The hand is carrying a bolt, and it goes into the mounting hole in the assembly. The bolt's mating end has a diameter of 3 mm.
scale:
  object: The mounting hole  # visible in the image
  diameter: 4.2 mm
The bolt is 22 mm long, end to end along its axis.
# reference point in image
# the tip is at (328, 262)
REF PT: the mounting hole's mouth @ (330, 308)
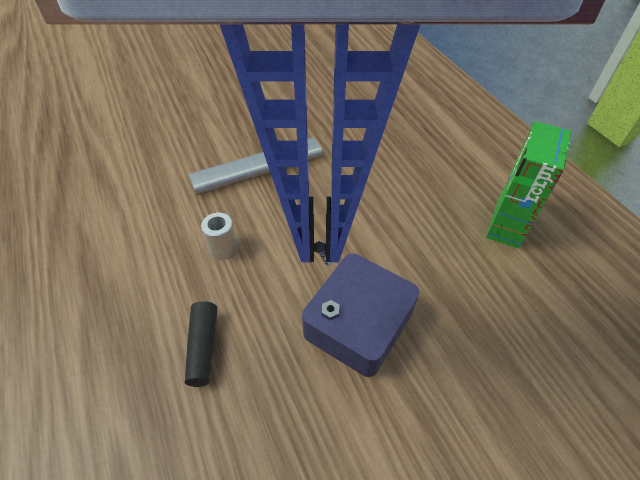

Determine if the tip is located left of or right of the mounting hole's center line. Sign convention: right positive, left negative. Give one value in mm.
-1.8
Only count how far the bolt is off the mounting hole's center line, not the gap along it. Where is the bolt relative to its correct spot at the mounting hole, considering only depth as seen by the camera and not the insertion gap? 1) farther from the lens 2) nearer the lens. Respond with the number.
2
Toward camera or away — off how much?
2.4 mm toward the camera.
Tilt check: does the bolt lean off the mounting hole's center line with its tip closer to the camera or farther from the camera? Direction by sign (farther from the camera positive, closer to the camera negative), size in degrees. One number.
19
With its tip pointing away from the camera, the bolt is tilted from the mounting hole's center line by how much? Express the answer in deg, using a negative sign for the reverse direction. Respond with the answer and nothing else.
19
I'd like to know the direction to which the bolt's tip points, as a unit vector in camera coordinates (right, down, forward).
[0.17, 0.32, 0.93]
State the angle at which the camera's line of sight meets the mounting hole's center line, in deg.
29
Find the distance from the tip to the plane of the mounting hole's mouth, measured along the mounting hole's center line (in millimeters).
45.1
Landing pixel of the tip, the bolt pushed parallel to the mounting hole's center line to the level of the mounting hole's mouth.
(326, 312)
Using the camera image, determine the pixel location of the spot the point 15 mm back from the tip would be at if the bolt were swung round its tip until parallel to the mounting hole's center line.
(328, 241)
